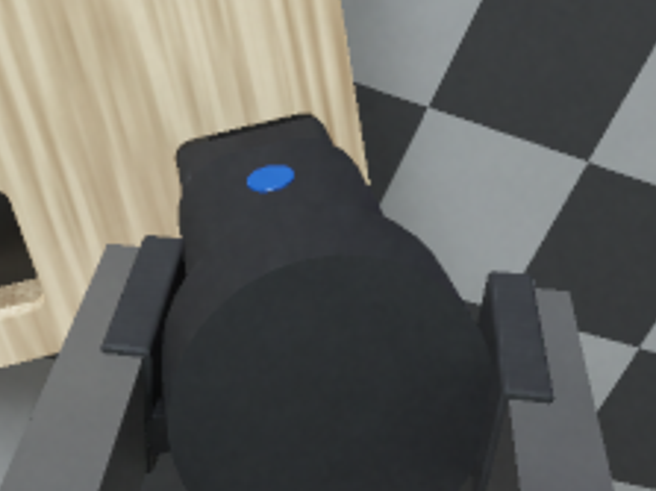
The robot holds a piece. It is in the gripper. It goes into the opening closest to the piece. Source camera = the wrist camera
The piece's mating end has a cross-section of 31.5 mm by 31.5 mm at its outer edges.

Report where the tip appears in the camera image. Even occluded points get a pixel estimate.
(261, 194)
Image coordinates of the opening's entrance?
(259, 191)
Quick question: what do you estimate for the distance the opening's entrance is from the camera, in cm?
22.2 cm
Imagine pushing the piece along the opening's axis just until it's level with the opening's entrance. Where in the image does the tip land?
(252, 167)
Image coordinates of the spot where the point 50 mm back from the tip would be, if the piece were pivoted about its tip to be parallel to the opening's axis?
(306, 330)
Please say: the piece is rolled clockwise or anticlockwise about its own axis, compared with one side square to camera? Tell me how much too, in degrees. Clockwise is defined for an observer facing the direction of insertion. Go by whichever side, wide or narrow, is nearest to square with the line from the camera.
clockwise, 5°
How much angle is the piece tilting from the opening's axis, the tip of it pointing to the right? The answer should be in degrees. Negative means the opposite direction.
0
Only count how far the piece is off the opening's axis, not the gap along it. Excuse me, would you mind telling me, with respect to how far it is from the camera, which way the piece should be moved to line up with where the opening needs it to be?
Farther from the camera
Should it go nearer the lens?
No
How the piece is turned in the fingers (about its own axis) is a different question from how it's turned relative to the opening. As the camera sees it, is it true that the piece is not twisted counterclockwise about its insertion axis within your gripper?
No
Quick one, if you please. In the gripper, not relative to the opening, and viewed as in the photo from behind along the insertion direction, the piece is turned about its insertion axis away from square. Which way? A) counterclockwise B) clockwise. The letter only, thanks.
A
